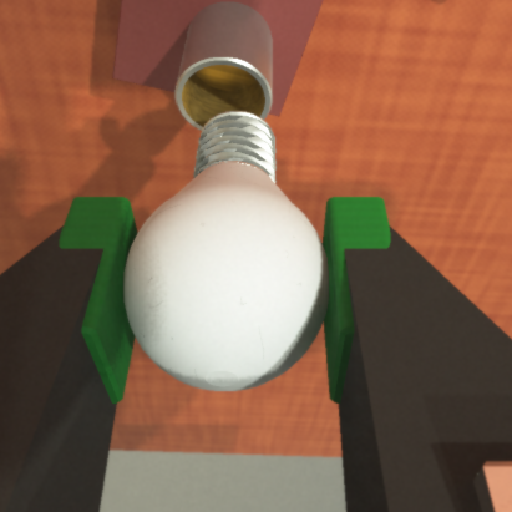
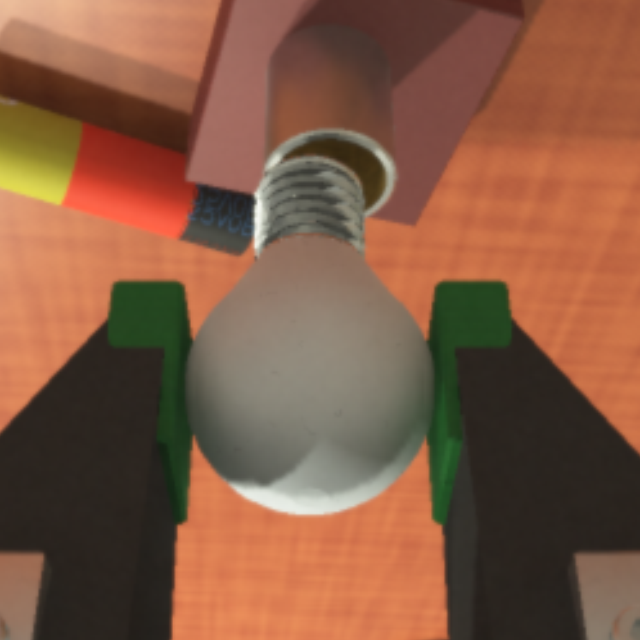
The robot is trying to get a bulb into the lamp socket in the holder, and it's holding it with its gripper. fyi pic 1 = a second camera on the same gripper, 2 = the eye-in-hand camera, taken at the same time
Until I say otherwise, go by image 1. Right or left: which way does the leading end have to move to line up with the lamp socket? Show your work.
Leading end at (237, 138), lamp socket at (223, 100)
Gap along the axis ≈ 6.1 mm
Pushed straight in, it lands at (238, 118)
Its miss has a component of 16.7 px right
Scale that way ≈ 5.35 px/mm
Offset = 16.7 / 5.35 = 3.1 mm
Answer: Left
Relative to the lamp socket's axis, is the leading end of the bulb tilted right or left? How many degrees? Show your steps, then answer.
Leading end at (237, 138)
30 mm back along its center line: (228, 275)
If it were straight, that would be at (228, 275)
The difference has a component of 0.0 px right
At about 7.09 px/mm, that's 0.0 / 7.09 = 0.0 mm
Its rear end leans asin(0.0 / 30) = 0° that way
Answer: 0°
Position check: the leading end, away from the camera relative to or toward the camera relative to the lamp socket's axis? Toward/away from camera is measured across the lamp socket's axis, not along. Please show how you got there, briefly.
Image 1: leading end at (237, 138), lamp socket at (223, 100)
Image 2: leading end at (310, 191), lamp socket at (329, 181)
Let g be the gap along the axis, d the offset away from image 1's camera, and s the offset to the right in image 1
s ≈ 3.1 mm
In image 1 it looks 6.7 mm out along the axis: 0.59 g + 0.81 d - 0.02 s = 6.7
In image 2 it looks 1.3 mm out along the axis: 0.71 g - 0.7 d - 0.1 s = 1.3
Solving: g = 6.1 mm, d = 3.9 mm
Answer: Away
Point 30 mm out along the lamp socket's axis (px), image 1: (210, 223)
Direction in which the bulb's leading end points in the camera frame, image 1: [0.00, -0.67, 0.74]
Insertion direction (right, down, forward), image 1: [0.00, -0.67, 0.74]
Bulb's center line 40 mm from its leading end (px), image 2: (309, 456)
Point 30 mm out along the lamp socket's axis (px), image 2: (332, 360)
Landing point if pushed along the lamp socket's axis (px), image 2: (310, 158)
